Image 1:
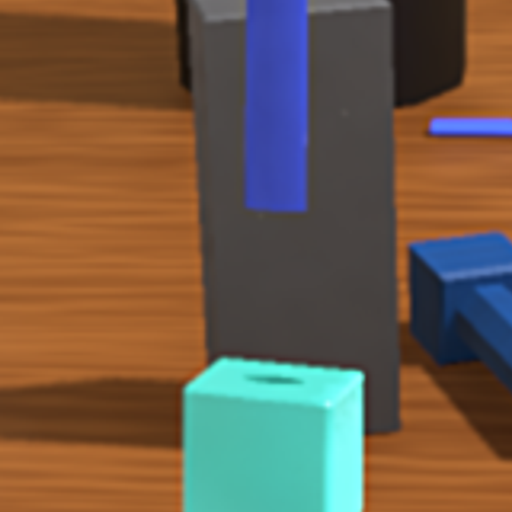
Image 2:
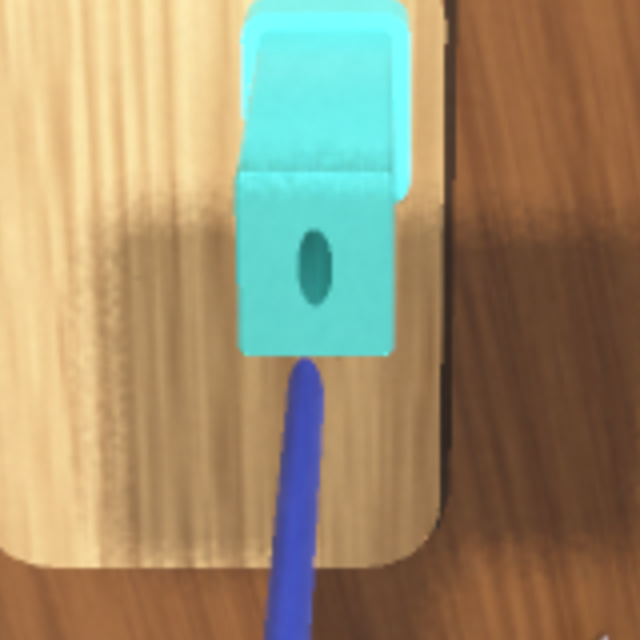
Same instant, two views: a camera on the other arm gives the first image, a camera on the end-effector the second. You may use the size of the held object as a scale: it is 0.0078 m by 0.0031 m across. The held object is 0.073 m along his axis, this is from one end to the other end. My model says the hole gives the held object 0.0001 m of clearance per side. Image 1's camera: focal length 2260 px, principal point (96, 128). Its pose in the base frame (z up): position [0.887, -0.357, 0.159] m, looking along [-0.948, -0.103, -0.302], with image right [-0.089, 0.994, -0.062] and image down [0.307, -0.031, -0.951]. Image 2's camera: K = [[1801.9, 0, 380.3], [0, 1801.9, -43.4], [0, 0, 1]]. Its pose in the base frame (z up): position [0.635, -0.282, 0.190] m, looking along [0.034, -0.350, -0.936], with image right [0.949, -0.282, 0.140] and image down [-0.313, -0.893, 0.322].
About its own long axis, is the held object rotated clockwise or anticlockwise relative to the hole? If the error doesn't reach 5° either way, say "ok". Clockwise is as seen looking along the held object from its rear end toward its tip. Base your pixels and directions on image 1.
ok
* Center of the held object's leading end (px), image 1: (275, 208)
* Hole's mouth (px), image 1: (273, 379)
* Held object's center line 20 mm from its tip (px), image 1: (276, 48)
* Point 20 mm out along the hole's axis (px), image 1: (274, 224)
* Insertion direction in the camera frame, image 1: [0.01, 0.98, 0.17]
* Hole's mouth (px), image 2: (315, 267)
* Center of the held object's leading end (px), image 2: (305, 399)
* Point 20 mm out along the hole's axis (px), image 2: (306, 386)
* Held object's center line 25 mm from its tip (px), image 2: (289, 604)
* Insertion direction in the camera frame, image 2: [0.00, -0.33, 0.95]
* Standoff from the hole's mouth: 22.1 mm
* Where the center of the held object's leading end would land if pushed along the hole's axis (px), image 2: (315, 267)
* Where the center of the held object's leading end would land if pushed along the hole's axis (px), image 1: (274, 379)
